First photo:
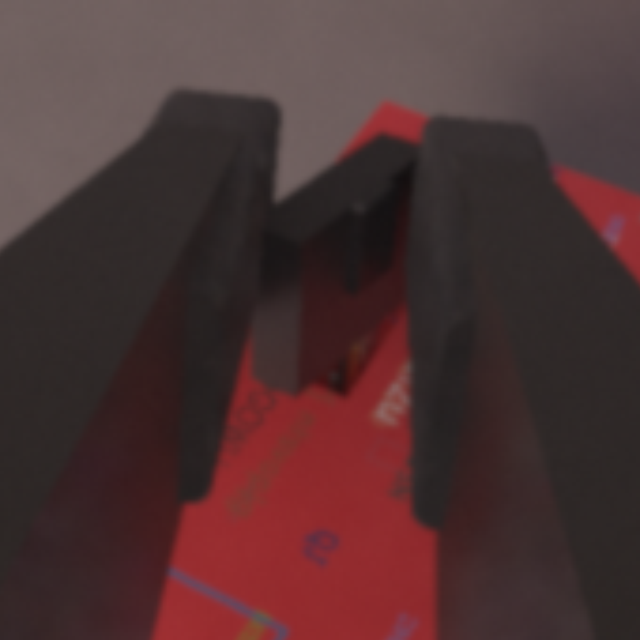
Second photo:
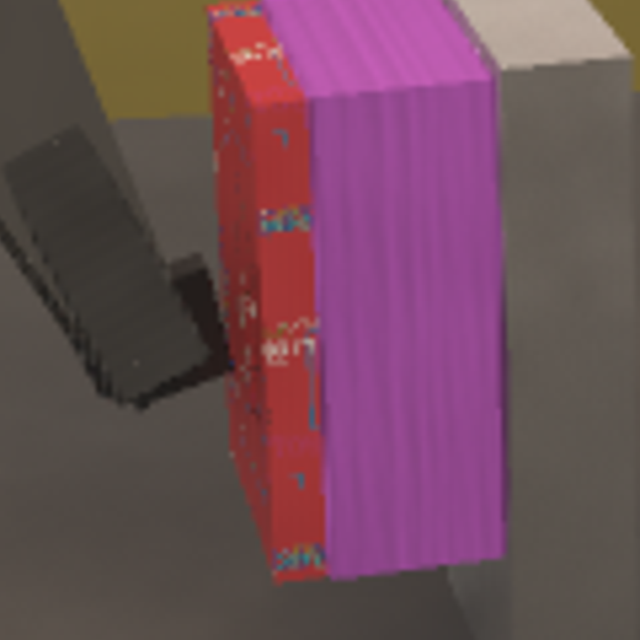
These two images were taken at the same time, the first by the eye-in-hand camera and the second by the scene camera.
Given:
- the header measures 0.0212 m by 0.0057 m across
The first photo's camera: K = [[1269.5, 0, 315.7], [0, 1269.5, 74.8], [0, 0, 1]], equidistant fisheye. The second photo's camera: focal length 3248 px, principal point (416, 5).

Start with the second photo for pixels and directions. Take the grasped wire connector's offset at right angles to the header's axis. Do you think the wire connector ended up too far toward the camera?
Yes
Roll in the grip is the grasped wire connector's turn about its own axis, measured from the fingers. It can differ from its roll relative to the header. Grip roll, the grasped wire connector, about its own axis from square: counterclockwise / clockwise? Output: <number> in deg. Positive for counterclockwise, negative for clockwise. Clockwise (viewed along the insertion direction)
-29
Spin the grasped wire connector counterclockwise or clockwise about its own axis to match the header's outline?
Counterclockwise
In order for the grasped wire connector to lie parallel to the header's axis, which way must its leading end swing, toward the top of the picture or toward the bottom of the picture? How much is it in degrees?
13° down
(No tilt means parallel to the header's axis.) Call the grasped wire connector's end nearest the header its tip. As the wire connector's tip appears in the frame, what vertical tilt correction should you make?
Tip tilted down
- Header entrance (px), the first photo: (367, 318)
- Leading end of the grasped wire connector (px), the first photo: (334, 338)
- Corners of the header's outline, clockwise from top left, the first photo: (386, 245), (434, 265), (346, 399), (294, 375)
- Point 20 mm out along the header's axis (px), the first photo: (390, 173)
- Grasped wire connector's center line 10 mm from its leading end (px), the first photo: (340, 249)
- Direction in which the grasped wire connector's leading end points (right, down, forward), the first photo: [-0.04, 0.91, 0.40]
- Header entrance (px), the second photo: (252, 356)
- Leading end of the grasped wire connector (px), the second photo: (217, 311)
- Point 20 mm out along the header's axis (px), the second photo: (129, 370)
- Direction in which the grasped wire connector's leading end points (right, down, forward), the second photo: [0.92, -0.32, 0.24]
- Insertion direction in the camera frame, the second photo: [0.98, -0.10, 0.18]
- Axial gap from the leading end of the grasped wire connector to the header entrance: 5 mm
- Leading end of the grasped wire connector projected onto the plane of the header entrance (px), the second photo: (249, 308)
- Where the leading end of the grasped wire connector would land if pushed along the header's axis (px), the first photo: (329, 373)
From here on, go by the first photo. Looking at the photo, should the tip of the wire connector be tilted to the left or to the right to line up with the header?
To the left.
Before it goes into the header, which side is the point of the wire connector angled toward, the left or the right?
It's angled toward the right.
